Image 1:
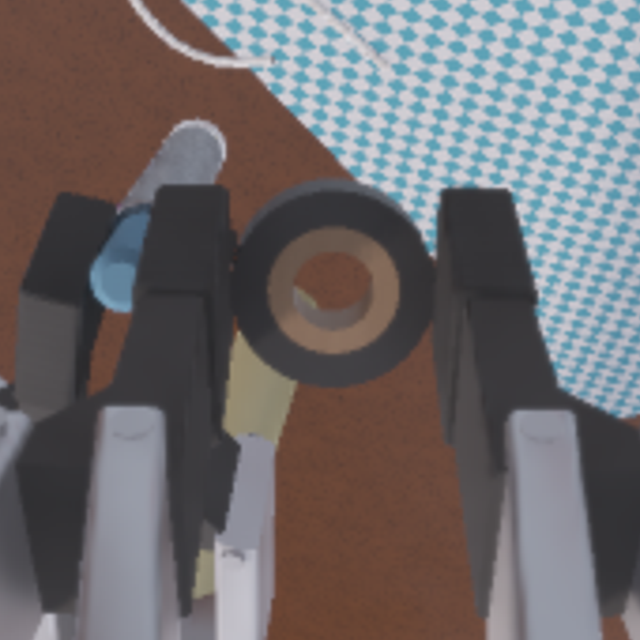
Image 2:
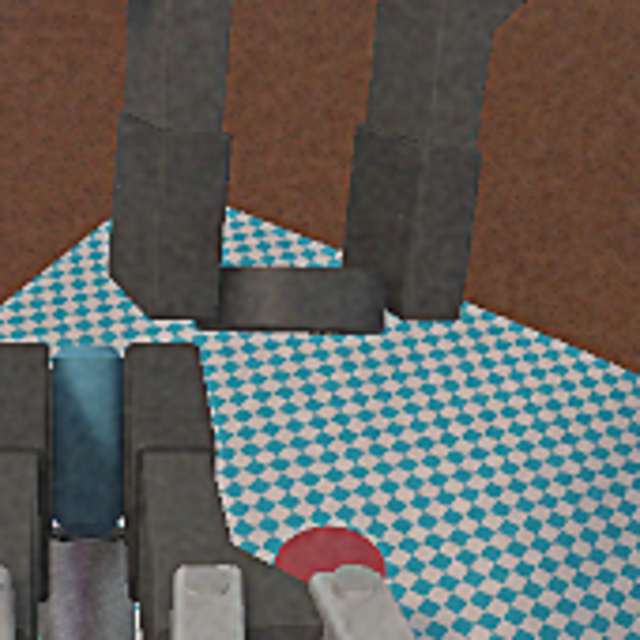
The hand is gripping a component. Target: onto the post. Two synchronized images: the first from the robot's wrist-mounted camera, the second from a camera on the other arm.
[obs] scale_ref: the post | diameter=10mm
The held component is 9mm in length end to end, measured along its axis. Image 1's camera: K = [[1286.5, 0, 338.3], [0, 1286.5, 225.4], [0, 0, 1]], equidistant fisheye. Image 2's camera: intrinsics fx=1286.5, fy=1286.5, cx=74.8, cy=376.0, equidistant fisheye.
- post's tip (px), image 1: [121, 283]
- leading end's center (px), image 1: [331, 273]
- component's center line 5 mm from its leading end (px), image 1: [332, 283]
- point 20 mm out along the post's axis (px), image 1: [98, 324]
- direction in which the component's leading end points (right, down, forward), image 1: [-0.03, -0.23, 0.97]
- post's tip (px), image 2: [87, 344]
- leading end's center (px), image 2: [288, 333]
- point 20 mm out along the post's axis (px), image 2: [87, 200]
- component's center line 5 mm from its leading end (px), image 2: [289, 299]
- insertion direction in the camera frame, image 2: [0.00, 1.00, 0.04]
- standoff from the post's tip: 1.5 mm
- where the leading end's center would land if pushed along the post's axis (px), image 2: [288, 343]
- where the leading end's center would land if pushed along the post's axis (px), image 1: [331, 270]

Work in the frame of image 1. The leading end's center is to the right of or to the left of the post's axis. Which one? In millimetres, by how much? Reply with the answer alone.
29.2 mm right

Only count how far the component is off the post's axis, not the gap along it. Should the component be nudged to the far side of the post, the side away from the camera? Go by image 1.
Yes

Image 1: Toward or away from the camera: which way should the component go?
Away from the camera
